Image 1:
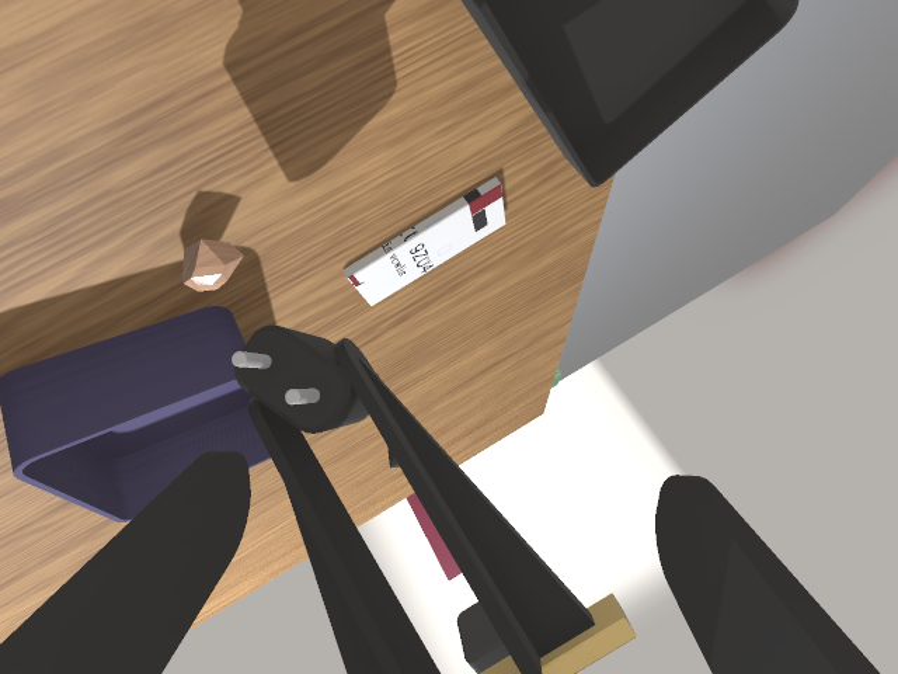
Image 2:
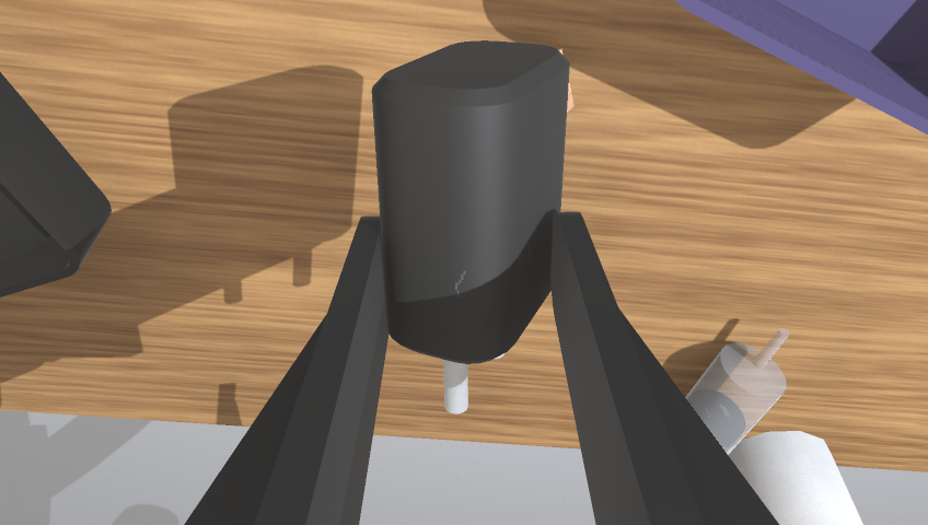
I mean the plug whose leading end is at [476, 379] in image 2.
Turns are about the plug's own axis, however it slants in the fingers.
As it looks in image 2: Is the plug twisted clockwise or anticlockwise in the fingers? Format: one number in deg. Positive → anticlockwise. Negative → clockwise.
-24
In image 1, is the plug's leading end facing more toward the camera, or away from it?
toward
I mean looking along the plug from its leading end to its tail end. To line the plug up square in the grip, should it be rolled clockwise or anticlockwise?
clockwise
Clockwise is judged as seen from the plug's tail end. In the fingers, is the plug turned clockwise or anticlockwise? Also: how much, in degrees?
clockwise, 24°
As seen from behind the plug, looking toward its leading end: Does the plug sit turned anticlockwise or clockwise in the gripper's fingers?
clockwise
